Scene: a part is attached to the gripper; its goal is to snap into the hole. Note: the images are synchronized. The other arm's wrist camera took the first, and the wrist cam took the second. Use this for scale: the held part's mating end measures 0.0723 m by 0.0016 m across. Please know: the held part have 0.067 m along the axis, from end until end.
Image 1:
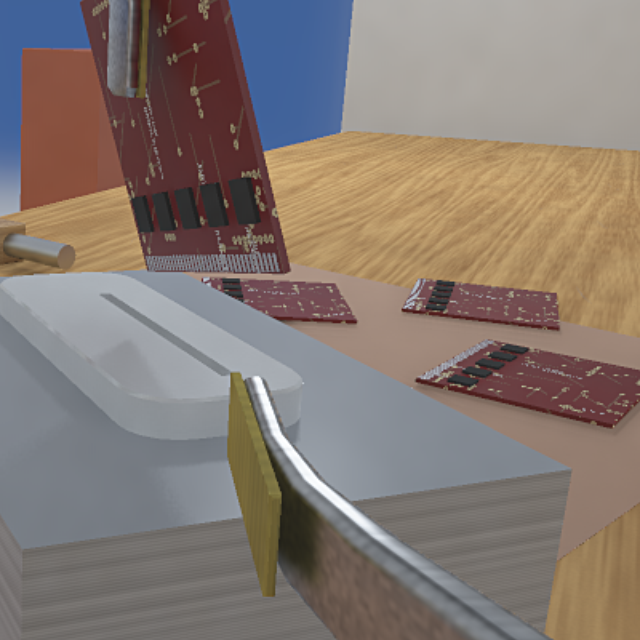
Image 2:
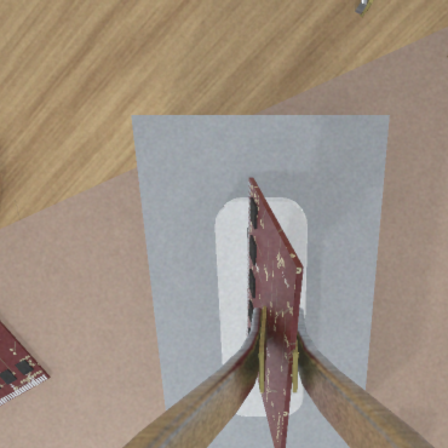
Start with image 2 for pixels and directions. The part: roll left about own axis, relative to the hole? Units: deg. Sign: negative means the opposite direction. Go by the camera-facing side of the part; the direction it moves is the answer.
-2
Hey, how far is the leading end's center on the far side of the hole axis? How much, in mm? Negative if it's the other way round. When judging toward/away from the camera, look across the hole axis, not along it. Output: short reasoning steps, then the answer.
Image 2: leading end at (249, 265), hole at (252, 304)
Image 1: leading end at (208, 271), hole at (158, 329)
Let g be the gap along the axis, d the offset away from image 2's camera, and s the offset to the right in image 2
s ≈ -4.6 mm
In image 2 it looks -15.6 mm out along the axis: 0.38 g + 0.92 d + 0.03 s = -15.6
In image 1 it looks 12.9 mm out along the axis: 0.96 g + 0.26 d - 0.06 s = 12.9
Solving: g = 19.9 mm, d = -25.0 mm
=> -25.0
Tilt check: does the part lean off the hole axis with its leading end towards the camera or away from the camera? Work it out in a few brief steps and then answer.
Leading end at (249, 265)
50 mm back along its center line: (275, 344)
If it were straight, that would be at (237, 314)
The difference has a component of 25.6 px away from the camera
At about 3.05 px/mm, that's 25.6 / 3.05 = 8.4 mm
Its back end leans asin(8.4 / 50) = 10° that way, so its leading end points towards the camera
=> towards
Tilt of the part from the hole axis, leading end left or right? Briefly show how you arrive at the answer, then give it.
Leading end at (249, 265)
50 mm back along its center line: (275, 344)
If it were straight, that would be at (237, 314)
The difference has a component of 43.3 px right
At about 3.37 px/mm, that's 43.3 / 3.37 = 12.8 mm
Its back end leans asin(12.8 / 50) = 15° that way, so its leading end points left
=> left
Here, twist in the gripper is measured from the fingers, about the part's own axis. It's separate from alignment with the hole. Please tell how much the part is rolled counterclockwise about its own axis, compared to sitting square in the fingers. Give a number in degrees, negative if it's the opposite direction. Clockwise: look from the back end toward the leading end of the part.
-3
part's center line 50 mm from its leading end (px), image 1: (152, 41)
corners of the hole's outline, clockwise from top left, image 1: (98, 294), (109, 293), (236, 374), (221, 376)
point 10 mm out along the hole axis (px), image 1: (160, 289)
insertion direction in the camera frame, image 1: [-0.03, 0.96, 0.27]
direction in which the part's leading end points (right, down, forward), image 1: [0.25, 0.96, 0.14]
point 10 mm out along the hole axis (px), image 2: (251, 313)
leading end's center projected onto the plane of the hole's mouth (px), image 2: (252, 252)
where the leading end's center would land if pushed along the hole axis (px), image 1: (202, 359)
